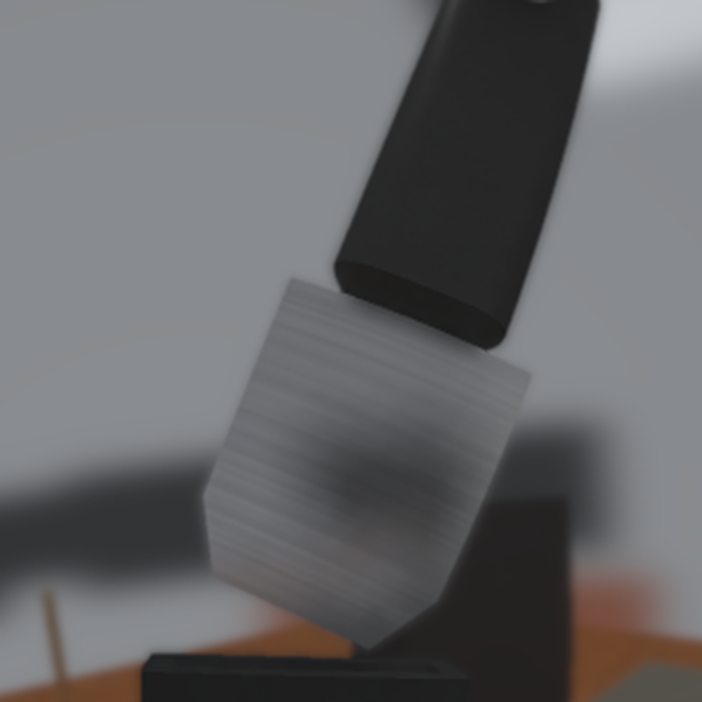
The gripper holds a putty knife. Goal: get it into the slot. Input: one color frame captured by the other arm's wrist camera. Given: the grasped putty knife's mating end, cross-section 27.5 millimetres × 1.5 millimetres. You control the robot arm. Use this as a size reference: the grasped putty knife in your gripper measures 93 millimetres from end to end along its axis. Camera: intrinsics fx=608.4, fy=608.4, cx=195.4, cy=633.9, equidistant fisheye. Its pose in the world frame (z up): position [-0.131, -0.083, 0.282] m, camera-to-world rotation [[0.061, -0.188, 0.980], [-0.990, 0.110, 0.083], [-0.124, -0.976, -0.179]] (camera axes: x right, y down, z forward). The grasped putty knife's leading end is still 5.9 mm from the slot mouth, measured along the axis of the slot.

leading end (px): (290, 613)
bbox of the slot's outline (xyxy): [176, 659, 432, 670]
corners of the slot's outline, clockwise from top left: (179, 659), (425, 665), (432, 670), (176, 664)
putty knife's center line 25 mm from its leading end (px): (381, 398)
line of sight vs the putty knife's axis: 77.5 degrees
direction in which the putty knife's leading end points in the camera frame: [-0.36, 0.88, 0.31]
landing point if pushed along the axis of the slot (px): (288, 666)
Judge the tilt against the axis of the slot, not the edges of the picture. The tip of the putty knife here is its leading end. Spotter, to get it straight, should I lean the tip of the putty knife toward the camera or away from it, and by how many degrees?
Toward the camera, 5.0°
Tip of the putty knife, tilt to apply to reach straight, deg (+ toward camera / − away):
5.0°
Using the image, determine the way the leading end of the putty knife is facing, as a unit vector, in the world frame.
[0.11, 0.48, -0.87]
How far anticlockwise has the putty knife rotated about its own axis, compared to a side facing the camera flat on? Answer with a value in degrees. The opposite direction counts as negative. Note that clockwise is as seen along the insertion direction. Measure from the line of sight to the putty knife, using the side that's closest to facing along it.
-3.2
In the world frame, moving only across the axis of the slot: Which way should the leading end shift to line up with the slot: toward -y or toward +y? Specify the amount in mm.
2.1 mm -y
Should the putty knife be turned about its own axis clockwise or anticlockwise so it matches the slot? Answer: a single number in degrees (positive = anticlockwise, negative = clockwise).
12.8
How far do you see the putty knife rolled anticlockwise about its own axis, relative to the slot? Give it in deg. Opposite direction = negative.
-12.8
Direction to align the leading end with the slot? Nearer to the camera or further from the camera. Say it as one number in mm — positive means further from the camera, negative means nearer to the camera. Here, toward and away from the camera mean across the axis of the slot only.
1.0
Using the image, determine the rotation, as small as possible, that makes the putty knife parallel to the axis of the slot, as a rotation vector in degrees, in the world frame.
[-21, 7, 1]
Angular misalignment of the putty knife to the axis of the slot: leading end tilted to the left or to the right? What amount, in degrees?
21.2 degrees left
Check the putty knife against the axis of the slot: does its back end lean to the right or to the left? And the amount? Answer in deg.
21.2 degrees right
